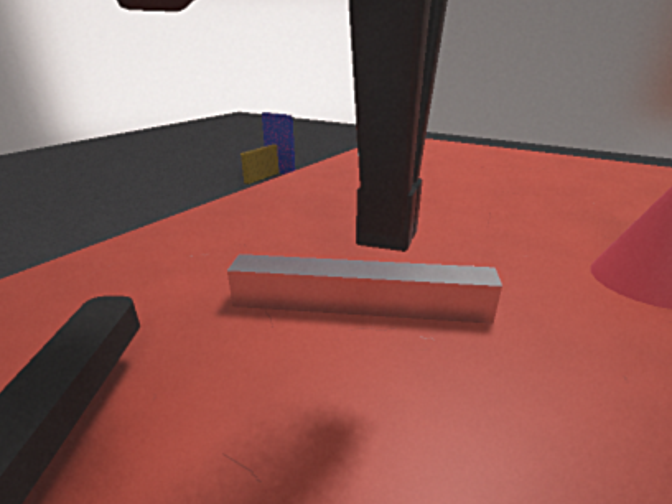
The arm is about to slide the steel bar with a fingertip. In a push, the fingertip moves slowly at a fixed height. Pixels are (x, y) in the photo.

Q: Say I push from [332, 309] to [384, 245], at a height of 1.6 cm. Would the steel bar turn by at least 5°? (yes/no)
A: yes
